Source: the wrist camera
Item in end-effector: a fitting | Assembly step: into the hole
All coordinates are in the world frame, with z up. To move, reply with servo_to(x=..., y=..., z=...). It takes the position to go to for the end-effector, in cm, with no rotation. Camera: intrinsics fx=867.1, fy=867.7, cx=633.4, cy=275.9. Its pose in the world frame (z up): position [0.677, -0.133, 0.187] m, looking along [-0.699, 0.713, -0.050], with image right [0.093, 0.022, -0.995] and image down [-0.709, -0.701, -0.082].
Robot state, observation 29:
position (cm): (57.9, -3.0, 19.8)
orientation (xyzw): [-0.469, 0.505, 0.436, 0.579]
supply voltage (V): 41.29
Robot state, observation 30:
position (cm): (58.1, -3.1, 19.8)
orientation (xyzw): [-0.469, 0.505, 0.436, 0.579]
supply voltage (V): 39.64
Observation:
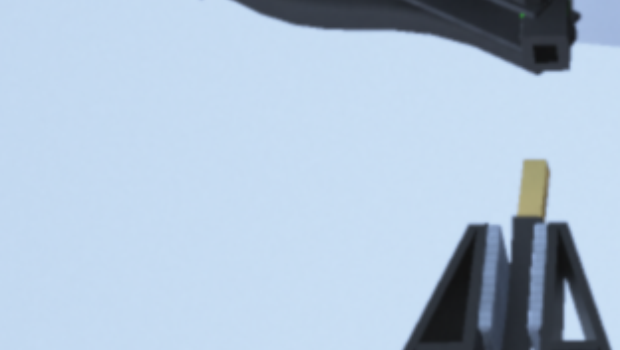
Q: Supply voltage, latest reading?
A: 39.64 V

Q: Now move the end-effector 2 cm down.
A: servo_to(x=58.1, y=-3.1, z=17.8)

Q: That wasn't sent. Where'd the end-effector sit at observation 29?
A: (57.9, -3.0, 19.8)

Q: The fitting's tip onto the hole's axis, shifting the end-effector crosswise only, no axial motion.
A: servo_to(x=58.0, y=-3.1, z=19.8)
